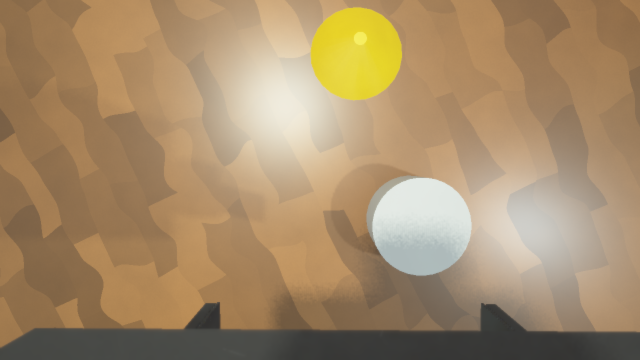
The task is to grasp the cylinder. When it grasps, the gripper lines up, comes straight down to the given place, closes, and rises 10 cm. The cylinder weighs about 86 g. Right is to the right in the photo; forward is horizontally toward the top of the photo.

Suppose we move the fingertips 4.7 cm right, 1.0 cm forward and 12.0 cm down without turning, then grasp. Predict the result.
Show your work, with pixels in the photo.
Open fingertips: (339, 231) and (477, 232)
Their height above the table: 0.7 cm
Way in: clear.
The fingers overlap it by 2.7 cm from their tips.
Width at the pads: 5.9 cm
Once gripped, the pads press on it head-on.
Weight: about 86 g
Center of mass: (415, 222), 0.8 cm horizontally from the middle of where it's gripped
The pads can hold that.
Answer: It's held firmly, and lifts cleanly.

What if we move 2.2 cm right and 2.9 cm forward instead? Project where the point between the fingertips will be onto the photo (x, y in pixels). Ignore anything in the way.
(410, 242)

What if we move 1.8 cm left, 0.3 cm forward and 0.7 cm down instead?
(300, 308)
